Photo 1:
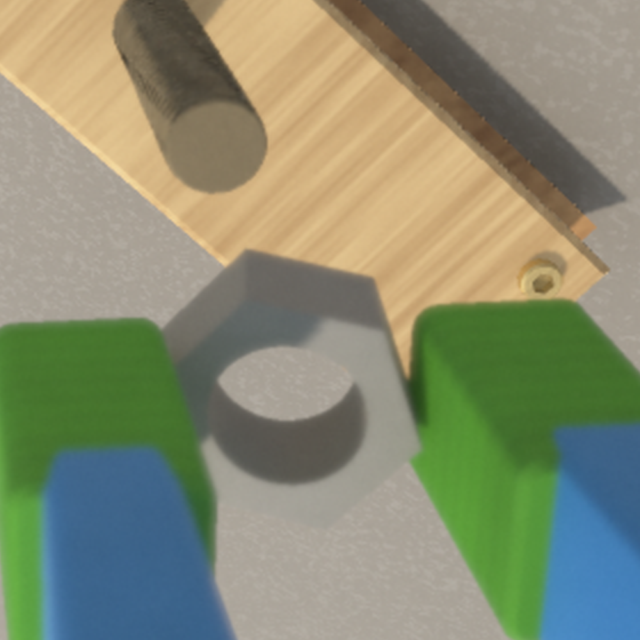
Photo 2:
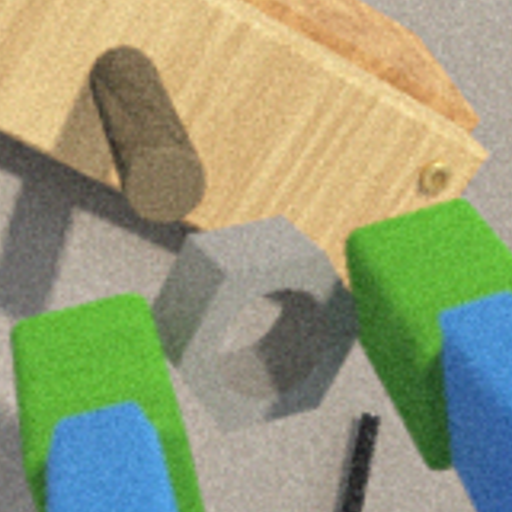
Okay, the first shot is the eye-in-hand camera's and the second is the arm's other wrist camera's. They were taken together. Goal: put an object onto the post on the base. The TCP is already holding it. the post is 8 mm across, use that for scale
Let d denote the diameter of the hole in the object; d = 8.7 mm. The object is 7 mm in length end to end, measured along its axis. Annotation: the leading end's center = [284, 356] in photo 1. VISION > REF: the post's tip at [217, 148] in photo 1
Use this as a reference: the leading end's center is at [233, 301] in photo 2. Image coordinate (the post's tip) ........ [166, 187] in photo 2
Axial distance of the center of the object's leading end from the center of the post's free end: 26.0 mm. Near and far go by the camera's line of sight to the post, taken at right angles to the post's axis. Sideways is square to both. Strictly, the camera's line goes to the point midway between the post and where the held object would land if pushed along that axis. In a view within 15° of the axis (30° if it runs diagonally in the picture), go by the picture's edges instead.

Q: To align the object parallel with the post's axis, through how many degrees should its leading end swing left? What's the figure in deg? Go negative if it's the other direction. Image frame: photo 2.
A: -12
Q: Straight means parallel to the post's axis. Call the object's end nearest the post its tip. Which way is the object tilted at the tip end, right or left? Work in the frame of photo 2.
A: Left
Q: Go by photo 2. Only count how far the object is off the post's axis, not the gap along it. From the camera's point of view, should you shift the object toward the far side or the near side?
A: The far side
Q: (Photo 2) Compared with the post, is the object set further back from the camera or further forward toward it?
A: Further forward
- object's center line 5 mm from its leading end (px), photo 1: [286, 399]
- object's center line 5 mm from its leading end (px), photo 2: [263, 332]
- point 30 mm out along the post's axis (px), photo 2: [234, 363]
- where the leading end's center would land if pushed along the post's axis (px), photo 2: [173, 159]
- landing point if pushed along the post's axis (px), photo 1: [200, 180]
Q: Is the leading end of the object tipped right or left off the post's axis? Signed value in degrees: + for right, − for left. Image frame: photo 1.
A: 11
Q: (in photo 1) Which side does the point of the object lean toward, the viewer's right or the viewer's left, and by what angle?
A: The viewer's right, 11°
